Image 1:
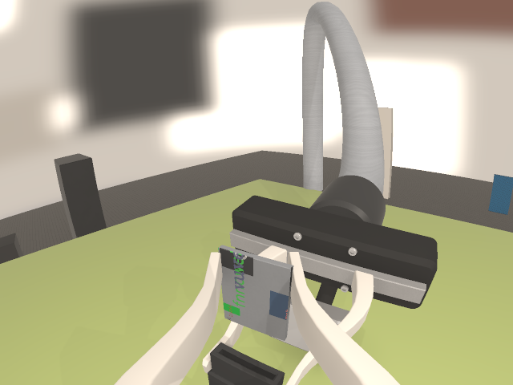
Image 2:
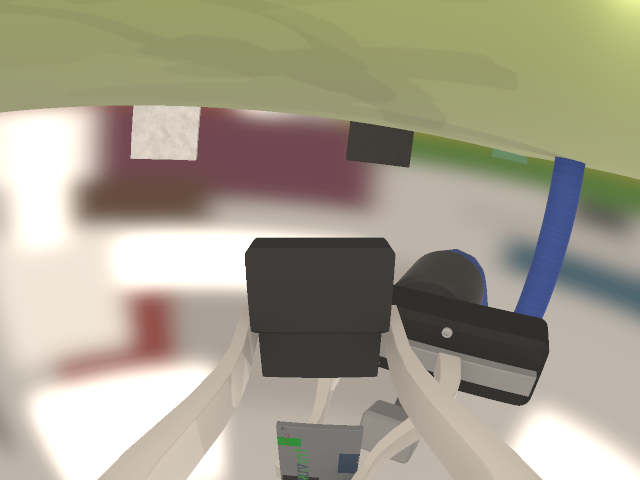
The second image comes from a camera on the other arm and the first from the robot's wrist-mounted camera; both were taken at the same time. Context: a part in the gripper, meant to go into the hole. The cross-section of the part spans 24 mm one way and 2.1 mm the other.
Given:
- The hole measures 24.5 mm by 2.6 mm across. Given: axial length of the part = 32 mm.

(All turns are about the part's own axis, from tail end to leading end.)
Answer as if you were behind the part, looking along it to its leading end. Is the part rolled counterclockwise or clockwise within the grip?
Clockwise

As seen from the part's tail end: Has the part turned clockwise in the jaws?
Yes

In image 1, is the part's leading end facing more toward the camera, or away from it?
Away
